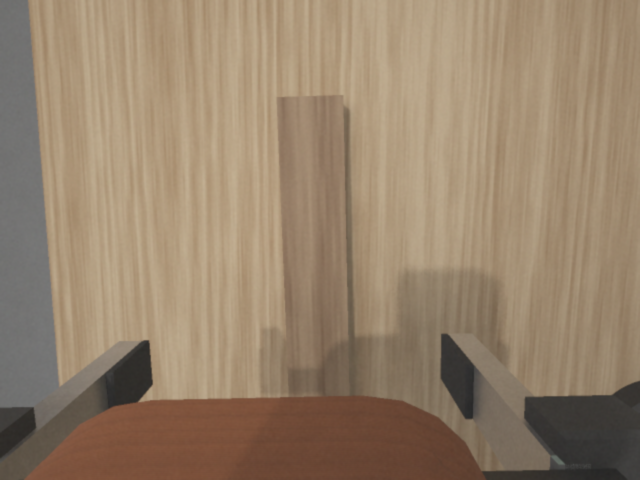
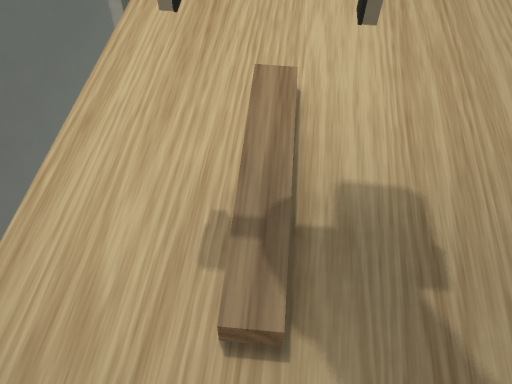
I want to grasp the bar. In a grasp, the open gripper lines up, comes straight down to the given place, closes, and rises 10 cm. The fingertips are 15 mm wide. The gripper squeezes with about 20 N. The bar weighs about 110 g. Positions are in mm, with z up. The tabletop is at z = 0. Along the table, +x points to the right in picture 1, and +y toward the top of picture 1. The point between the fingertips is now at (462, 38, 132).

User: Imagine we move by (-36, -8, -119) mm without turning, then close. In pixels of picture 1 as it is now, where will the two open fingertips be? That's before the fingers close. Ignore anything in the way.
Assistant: (172, 292) and (324, 288)

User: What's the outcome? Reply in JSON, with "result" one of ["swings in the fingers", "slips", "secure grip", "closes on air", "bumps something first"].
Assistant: {"result": "bumps something first"}

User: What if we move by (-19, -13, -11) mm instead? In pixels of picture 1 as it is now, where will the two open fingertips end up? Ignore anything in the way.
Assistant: (111, 384) and (374, 379)

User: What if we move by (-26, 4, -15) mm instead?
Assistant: (95, 332) and (354, 326)
